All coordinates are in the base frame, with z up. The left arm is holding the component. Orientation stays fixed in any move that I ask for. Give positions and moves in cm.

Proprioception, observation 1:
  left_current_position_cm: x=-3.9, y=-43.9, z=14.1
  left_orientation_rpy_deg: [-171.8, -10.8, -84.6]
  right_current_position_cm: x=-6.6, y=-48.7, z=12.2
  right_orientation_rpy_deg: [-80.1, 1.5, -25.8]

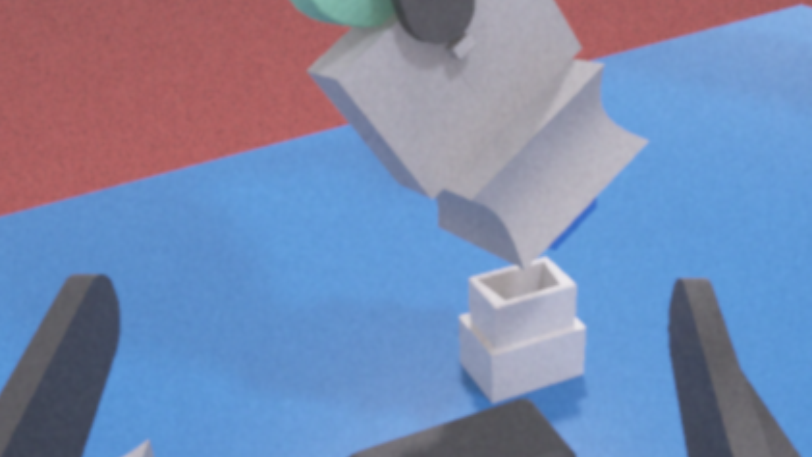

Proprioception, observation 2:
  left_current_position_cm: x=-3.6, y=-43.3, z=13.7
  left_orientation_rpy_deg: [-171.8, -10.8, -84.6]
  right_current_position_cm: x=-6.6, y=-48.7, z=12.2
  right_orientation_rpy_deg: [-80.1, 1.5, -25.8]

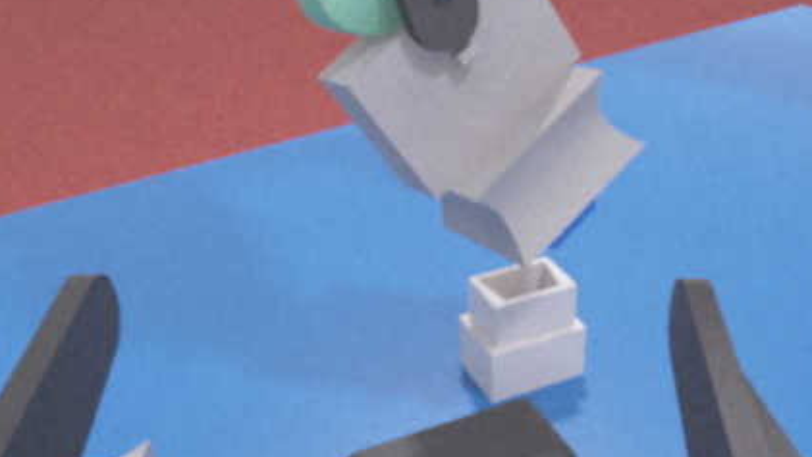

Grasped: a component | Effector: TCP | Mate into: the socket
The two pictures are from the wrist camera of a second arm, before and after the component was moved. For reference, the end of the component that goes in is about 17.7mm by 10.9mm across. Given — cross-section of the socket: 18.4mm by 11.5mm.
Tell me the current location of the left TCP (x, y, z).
x=-3.6, y=-43.3, z=13.7
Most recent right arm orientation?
[-80.1, 1.5, -25.8]
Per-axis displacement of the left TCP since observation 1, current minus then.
x=0.3, y=0.6, z=-0.4
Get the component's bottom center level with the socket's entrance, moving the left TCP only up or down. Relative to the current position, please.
x=0.0, y=0.0, z=-2.2
